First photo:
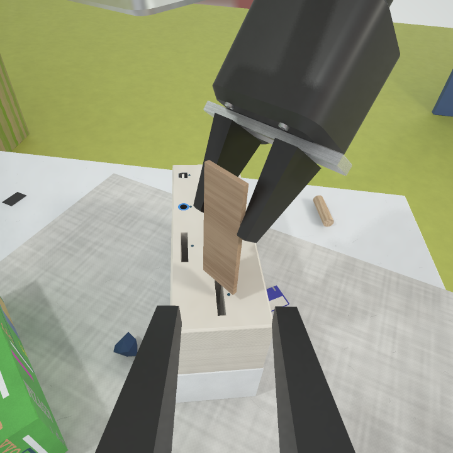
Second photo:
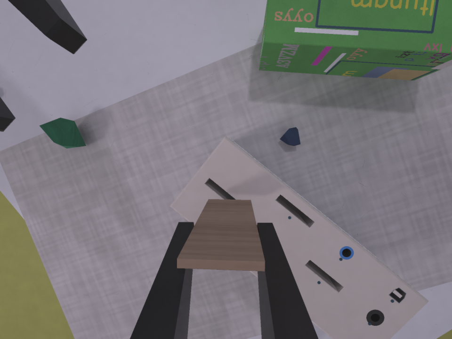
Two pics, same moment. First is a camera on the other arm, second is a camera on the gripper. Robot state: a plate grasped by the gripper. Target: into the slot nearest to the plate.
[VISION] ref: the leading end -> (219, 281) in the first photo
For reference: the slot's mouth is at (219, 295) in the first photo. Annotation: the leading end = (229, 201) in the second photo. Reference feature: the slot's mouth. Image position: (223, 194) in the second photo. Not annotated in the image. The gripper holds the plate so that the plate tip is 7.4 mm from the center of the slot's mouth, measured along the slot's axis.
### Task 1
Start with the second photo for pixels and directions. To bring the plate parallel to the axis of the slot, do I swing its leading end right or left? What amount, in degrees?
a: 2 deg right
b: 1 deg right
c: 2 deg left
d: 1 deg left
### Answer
a

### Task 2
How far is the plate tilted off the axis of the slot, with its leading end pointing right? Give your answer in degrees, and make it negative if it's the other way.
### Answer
-2

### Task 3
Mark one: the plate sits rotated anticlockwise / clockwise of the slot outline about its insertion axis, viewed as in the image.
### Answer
anticlockwise

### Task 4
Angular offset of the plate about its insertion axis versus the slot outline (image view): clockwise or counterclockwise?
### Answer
counterclockwise

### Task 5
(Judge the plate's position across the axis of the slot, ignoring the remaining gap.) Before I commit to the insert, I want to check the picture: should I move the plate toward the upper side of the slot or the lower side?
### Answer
Move it toward the upper side in the picture.

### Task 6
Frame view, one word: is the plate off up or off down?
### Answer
down

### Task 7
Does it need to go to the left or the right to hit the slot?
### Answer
left

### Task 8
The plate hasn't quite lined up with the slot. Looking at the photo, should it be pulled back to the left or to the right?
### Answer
It should be pulled back to the left.

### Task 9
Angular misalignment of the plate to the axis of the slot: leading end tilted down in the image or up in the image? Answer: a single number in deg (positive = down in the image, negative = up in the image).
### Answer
-1

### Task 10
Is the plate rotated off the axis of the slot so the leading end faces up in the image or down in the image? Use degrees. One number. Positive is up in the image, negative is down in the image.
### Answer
+1
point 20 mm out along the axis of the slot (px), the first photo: (221, 275)
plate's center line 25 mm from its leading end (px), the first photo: (220, 252)
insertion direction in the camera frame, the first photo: [-0.06, 0.72, 0.69]
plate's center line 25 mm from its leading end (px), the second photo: (227, 213)
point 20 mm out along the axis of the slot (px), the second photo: (220, 200)
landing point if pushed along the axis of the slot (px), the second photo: (230, 199)
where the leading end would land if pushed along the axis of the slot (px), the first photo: (218, 288)

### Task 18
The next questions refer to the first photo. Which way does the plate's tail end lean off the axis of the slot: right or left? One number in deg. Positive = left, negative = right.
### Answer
0
